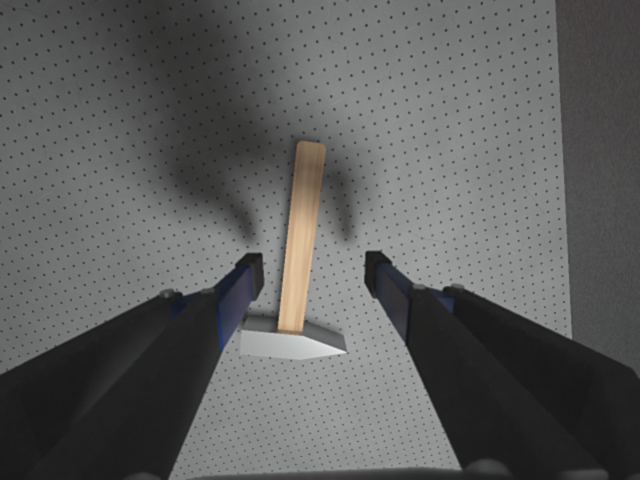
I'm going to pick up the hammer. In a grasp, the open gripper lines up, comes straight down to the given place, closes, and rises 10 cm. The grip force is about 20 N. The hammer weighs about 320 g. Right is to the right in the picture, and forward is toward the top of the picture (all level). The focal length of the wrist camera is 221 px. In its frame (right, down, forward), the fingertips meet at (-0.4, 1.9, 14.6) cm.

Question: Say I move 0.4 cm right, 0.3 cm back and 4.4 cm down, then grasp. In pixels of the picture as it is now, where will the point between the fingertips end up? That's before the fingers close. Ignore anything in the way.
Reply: (319, 254)

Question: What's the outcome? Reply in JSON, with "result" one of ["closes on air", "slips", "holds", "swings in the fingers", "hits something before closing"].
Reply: {"result": "holds"}

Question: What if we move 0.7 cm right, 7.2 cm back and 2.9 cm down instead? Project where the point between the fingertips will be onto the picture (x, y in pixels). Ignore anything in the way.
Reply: (323, 336)

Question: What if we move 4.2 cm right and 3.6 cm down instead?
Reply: (365, 253)

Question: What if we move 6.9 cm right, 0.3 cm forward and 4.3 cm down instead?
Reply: (395, 247)

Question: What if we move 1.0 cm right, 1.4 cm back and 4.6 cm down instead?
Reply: (326, 265)

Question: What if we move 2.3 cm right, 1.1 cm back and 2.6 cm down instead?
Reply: (344, 270)
